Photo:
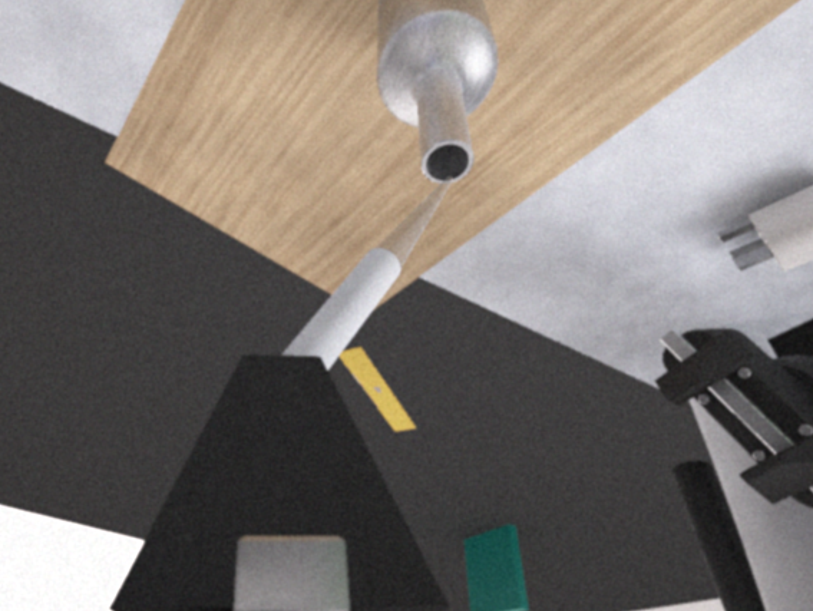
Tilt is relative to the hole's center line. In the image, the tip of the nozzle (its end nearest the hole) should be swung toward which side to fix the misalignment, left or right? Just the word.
left
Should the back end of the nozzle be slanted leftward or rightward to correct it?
It should be slanted rightward.
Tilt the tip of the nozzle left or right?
Left
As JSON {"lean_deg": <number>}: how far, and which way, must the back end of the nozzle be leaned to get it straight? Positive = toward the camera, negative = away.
{"lean_deg": -12}
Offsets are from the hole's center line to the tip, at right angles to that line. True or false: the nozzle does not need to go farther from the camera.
False
